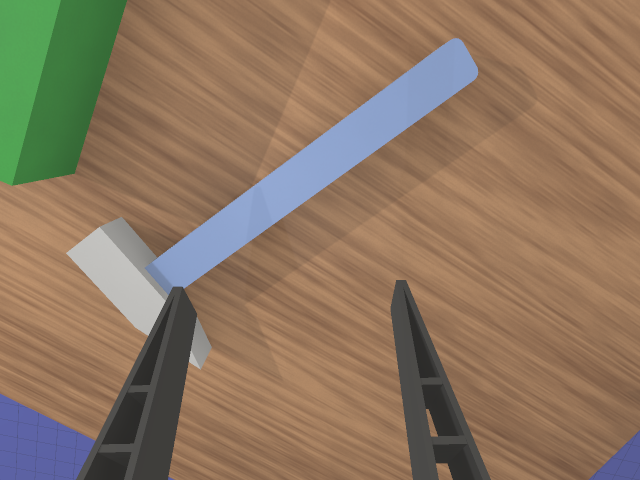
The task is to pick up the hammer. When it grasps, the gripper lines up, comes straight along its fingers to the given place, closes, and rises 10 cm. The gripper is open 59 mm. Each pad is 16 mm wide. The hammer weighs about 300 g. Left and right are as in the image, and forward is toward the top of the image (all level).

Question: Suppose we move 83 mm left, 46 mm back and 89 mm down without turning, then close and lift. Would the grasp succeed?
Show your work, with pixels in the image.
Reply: Open fingertips: (93, 312) and (203, 308)
Their height above the table: 11 mm
Way in: clear.
The fingers overlap it by 19 mm from their tips.
Width at the pads: 29 mm
Once gripped, the pads press on it about 10° from head-on.
Weight: about 300 g
Center of mass: (160, 273)
The pads can hold that.
Answer: Yes.
